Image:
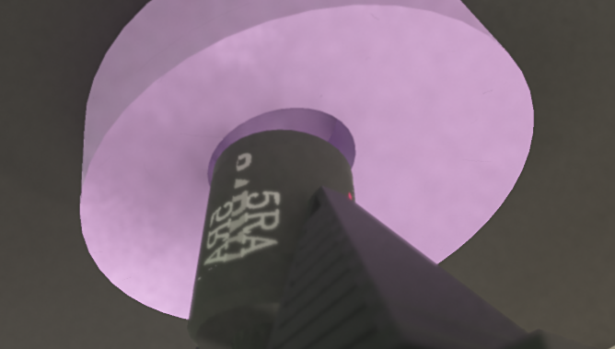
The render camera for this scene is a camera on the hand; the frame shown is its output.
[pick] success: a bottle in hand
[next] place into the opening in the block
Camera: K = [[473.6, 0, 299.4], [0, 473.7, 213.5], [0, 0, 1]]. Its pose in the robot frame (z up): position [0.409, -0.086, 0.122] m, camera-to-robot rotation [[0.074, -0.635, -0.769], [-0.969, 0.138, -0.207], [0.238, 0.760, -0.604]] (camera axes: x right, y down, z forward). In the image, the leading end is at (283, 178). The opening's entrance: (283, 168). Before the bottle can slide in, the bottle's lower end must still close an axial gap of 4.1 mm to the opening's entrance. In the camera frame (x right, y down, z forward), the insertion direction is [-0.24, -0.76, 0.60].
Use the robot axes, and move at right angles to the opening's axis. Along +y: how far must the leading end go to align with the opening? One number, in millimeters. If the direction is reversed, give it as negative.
-1.1

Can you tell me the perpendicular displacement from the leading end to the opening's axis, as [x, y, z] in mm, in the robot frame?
[-0.6, -1.1, 0.0]

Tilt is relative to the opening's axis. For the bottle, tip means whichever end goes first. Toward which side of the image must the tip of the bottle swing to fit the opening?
Left

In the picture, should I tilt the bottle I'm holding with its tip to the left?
Yes

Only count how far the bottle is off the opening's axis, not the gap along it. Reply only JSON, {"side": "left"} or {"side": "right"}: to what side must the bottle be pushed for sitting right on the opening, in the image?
{"side": "right"}

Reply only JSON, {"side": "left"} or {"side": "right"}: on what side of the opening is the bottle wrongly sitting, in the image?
{"side": "left"}

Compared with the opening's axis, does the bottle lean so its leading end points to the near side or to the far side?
far side

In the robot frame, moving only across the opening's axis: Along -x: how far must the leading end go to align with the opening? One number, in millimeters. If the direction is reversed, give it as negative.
0.6

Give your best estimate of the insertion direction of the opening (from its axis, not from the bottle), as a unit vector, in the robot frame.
[0.00, 0.00, -1.00]

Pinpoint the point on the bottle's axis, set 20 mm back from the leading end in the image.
(281, 238)

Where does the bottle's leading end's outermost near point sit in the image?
(269, 131)

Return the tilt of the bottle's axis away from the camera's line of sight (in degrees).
46°

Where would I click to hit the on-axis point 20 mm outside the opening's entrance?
(301, 225)

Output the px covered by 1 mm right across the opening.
3.7

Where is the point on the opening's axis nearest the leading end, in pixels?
(286, 179)

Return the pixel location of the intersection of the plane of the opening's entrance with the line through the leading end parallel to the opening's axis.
(279, 167)
